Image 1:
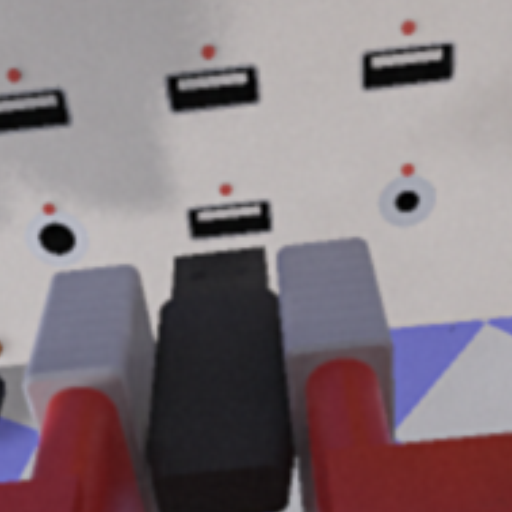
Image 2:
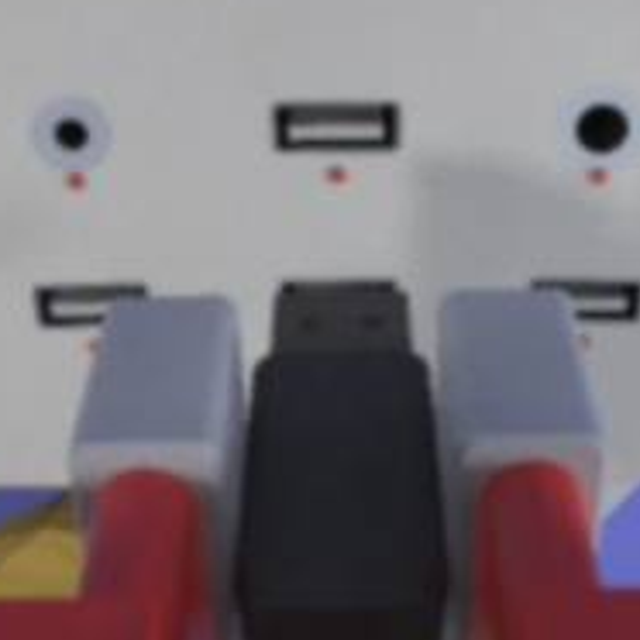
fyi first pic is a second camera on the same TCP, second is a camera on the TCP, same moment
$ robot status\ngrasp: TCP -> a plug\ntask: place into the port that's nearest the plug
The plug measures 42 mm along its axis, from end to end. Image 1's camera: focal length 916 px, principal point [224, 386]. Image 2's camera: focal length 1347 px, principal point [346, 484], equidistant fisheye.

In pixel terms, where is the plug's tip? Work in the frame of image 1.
[221, 264]

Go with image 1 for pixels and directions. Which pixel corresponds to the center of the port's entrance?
[229, 220]

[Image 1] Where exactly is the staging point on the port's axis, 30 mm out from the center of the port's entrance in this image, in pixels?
[231, 331]

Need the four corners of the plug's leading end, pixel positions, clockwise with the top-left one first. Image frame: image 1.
[173, 255], [265, 244], [268, 274], [178, 284]

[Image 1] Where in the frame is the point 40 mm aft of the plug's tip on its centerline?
[221, 481]

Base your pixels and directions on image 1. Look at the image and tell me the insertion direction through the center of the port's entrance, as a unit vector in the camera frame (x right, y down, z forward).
[0.00, -0.62, 0.78]

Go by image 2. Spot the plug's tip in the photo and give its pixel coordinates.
[341, 311]

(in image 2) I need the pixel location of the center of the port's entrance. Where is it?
[336, 127]

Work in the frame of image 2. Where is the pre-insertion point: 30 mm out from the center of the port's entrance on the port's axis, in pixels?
[334, 267]

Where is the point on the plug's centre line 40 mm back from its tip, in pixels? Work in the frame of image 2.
[341, 625]

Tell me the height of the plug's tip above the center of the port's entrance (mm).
25.1 mm

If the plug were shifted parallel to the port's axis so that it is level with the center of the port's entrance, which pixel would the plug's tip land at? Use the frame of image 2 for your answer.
[341, 189]

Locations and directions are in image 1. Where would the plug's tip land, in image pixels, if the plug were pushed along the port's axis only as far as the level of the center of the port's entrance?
[221, 178]

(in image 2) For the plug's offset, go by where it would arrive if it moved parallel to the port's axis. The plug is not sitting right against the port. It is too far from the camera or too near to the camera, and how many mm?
Too far from the camera, by 7.2 mm.

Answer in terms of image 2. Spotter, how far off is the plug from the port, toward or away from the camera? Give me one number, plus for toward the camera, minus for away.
-7.2 mm

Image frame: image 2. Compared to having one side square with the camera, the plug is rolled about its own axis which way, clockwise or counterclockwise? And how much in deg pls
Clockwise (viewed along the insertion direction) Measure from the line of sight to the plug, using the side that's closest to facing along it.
Counterclockwise, 1 degree

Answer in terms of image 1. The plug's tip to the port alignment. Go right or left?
Right

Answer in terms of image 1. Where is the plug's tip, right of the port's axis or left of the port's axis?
Left
